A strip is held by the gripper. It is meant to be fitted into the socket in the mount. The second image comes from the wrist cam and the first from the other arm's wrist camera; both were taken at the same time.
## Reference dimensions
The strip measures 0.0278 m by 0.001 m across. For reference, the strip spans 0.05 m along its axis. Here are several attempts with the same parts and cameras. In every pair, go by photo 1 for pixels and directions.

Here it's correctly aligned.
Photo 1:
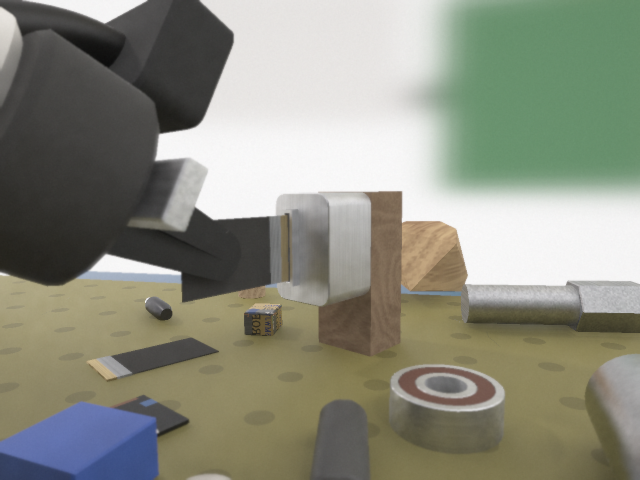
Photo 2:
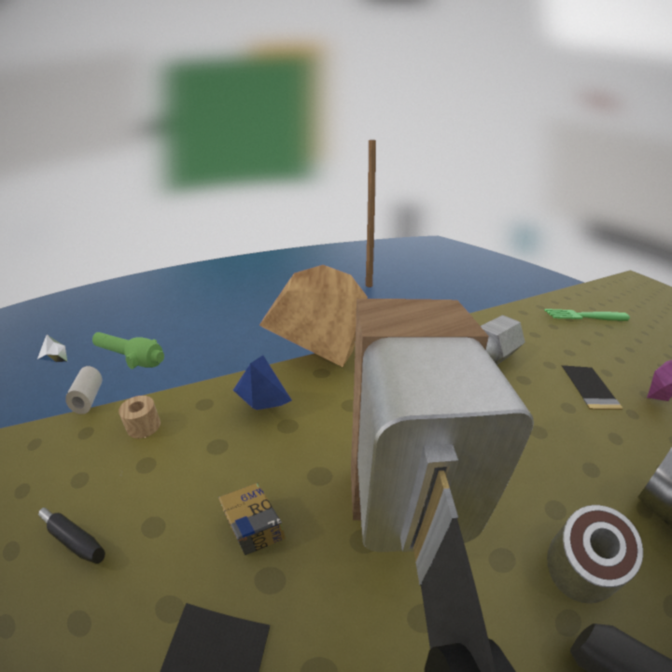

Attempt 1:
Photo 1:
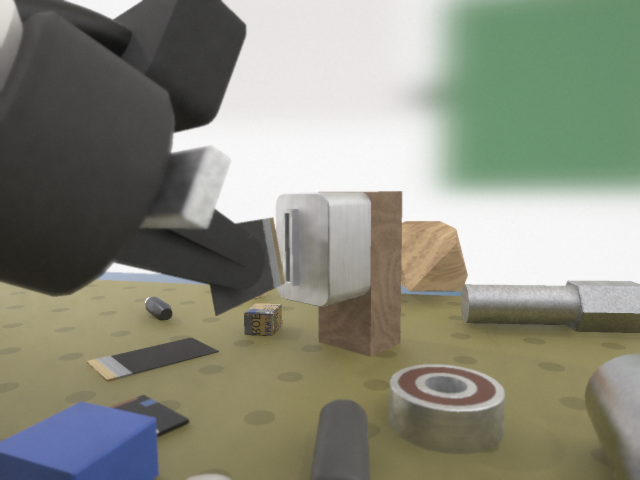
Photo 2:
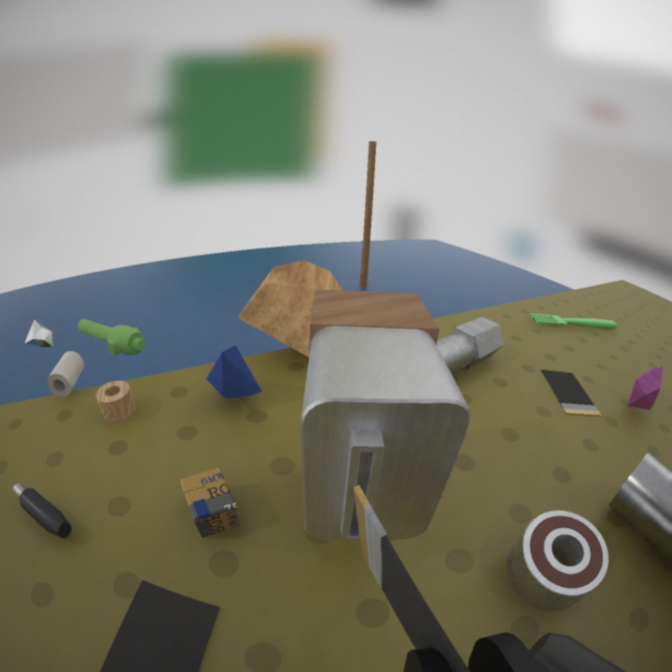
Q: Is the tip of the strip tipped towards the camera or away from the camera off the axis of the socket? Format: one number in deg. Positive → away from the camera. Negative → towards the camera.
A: 21
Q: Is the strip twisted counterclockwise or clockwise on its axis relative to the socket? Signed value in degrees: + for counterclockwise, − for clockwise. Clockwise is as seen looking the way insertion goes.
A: 9
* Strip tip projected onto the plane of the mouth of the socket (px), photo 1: x=287, y=249

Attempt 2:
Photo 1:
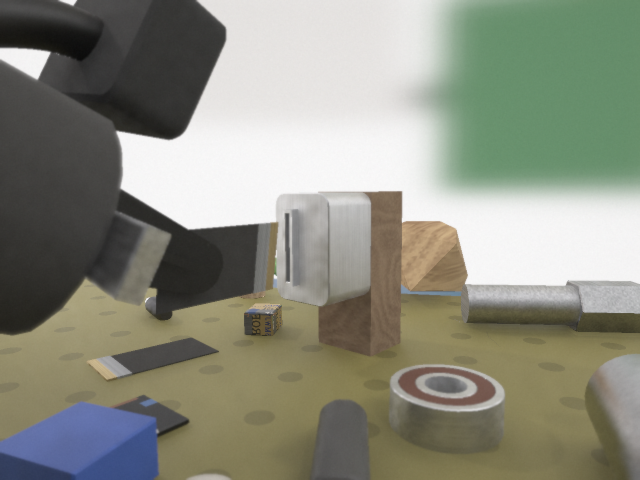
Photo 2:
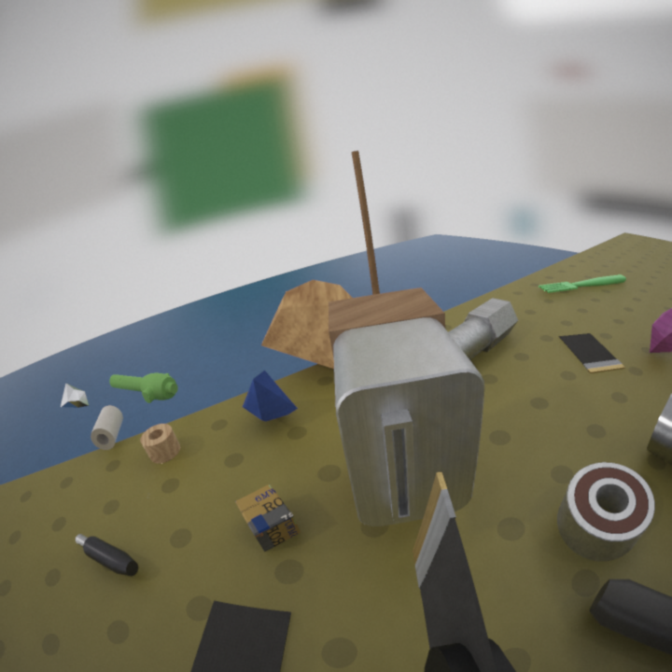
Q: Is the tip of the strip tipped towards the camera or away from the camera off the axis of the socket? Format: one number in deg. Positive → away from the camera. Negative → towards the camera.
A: -1
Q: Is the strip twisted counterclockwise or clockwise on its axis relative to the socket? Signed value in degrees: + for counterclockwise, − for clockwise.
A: -9
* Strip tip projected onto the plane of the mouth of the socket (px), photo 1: x=292, y=253

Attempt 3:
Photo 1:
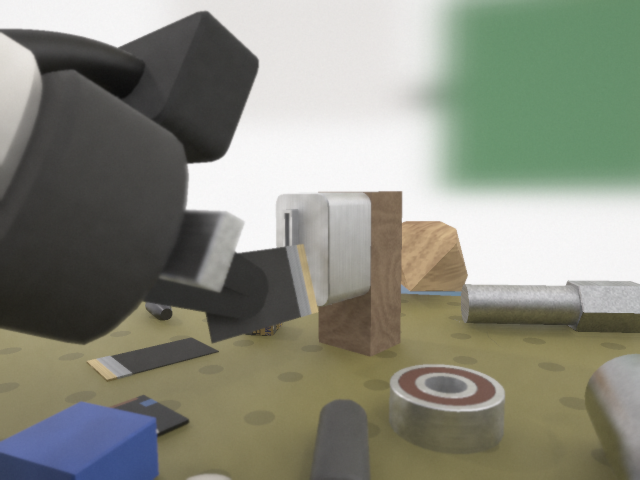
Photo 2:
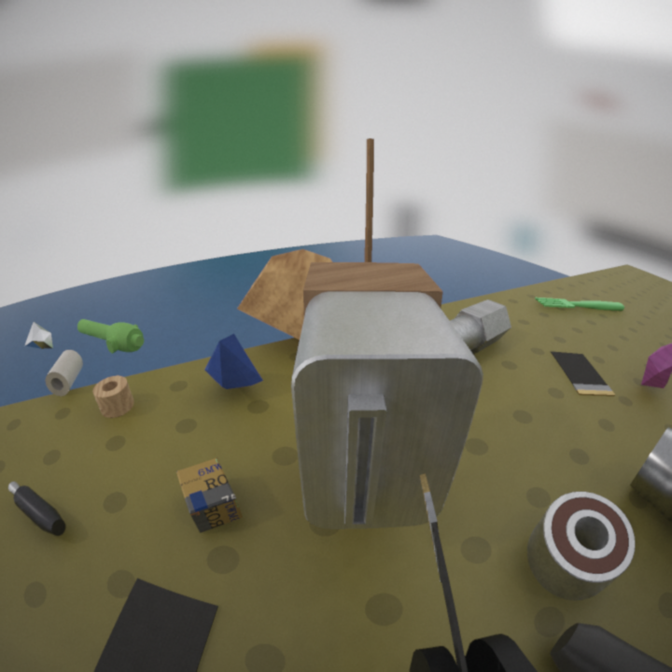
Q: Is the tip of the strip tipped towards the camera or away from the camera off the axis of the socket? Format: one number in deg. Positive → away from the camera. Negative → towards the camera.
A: 0
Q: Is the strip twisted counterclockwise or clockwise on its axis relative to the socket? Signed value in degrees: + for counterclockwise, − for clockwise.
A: 16
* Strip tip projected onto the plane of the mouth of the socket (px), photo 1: x=312, y=277

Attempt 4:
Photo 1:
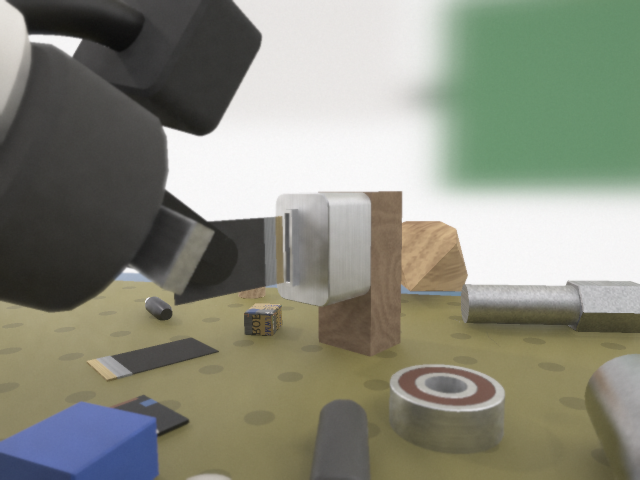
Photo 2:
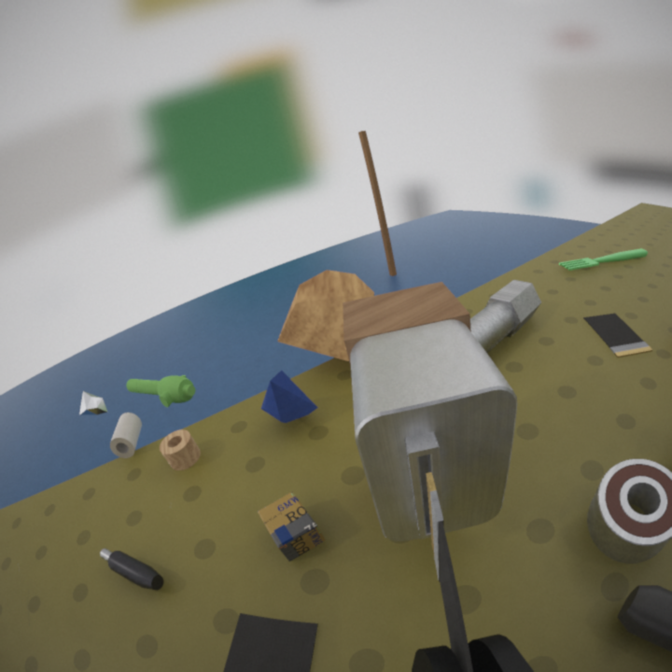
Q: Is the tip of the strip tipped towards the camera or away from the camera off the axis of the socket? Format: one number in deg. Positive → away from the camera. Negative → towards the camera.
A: 0
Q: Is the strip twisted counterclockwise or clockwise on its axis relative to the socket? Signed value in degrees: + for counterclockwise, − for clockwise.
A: 0
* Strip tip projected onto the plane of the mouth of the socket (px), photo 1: x=287, y=248

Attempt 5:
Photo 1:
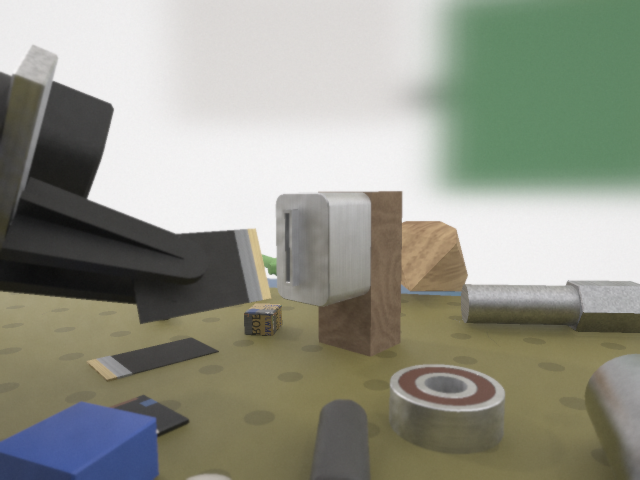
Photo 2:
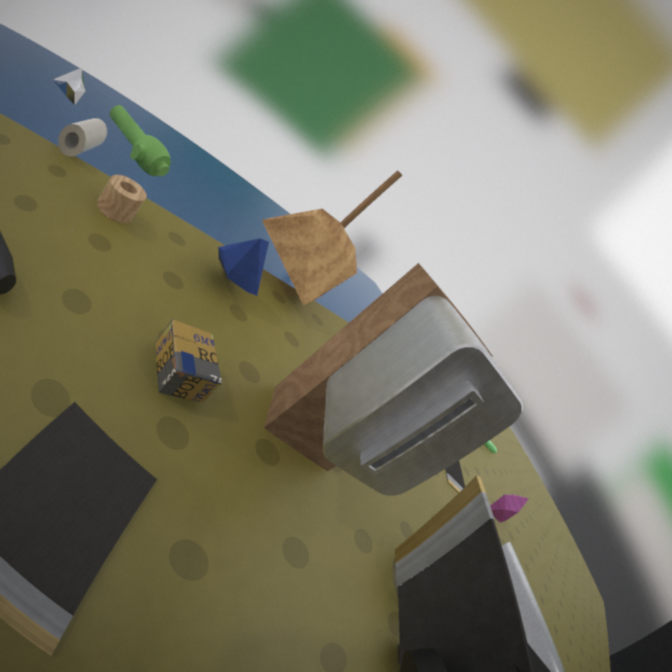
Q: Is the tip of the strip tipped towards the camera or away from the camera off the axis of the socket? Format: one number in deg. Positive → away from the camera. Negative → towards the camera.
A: -4
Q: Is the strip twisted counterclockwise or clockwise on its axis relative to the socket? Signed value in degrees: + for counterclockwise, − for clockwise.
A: 19
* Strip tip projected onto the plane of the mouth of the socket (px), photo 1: x=295, y=257
